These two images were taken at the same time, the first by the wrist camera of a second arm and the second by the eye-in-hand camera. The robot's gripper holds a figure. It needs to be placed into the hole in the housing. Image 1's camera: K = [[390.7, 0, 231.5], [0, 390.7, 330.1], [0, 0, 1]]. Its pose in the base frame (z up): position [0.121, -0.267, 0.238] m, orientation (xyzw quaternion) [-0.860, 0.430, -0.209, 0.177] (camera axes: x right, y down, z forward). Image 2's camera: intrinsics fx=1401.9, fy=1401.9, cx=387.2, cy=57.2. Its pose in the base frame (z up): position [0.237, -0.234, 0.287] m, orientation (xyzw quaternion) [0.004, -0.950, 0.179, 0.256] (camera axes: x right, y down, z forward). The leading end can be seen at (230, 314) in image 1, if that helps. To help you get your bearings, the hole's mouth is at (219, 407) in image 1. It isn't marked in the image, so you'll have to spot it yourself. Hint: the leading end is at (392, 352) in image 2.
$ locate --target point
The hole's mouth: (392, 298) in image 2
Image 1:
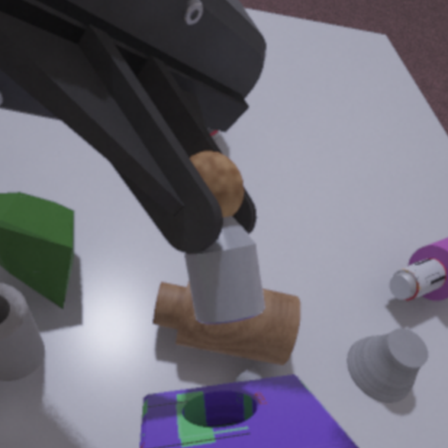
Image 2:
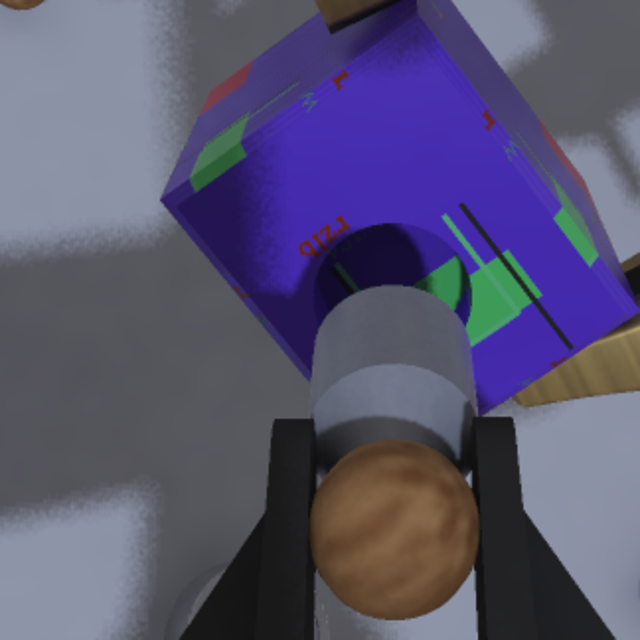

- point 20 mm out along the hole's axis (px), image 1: (213, 329)
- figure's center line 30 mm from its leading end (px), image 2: (394, 558)
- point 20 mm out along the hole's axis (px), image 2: (393, 377)
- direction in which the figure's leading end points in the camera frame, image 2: [0.00, -0.34, 0.94]
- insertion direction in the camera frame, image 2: [0.00, -0.24, 0.97]
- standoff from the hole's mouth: 23.7 mm
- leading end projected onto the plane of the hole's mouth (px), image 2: (391, 260)
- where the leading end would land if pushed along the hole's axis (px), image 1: (237, 410)
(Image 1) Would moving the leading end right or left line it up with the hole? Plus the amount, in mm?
left, 4.1 mm
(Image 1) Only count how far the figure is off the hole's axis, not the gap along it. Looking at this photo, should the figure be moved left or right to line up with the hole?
It should be moved left.
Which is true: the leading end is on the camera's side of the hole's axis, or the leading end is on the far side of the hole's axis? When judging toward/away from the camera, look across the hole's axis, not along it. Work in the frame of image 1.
camera's side
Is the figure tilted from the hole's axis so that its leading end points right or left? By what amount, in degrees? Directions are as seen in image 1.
right, 5 degrees
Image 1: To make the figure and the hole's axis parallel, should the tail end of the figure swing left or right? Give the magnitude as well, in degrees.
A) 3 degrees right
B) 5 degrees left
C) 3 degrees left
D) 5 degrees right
D
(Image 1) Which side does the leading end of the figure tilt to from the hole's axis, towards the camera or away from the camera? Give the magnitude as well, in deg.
towards, 3 degrees
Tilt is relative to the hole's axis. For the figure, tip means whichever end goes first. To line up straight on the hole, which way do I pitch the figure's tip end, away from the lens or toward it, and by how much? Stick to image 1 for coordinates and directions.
Away from the lens, 3°
